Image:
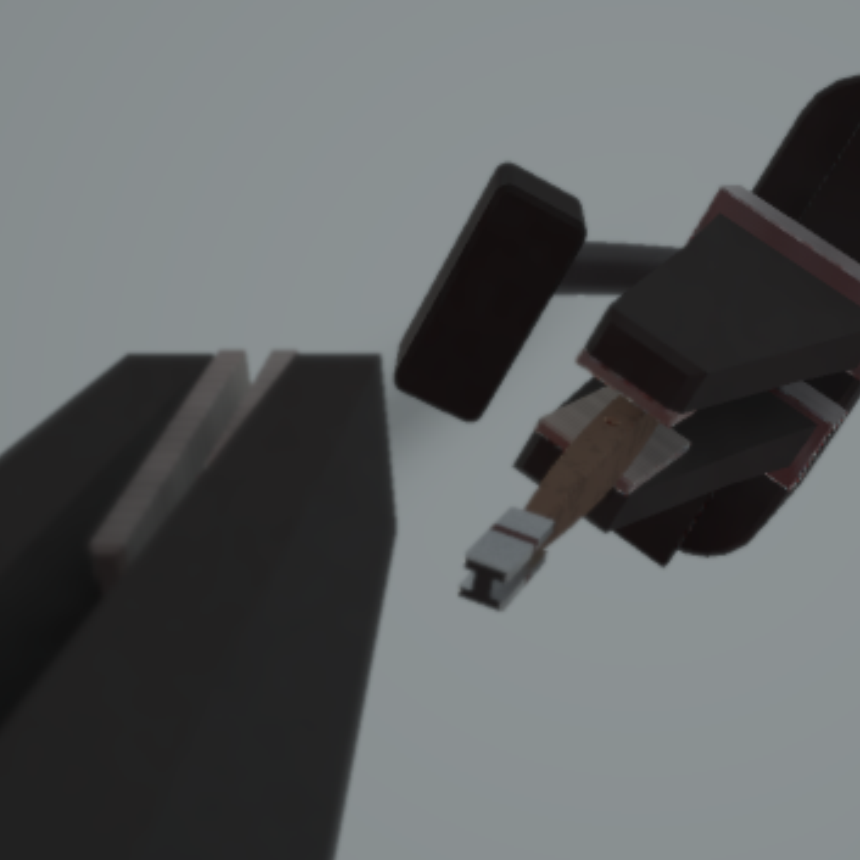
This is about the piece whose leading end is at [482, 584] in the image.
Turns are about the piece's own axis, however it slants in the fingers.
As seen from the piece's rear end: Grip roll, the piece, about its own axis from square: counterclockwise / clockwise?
clockwise
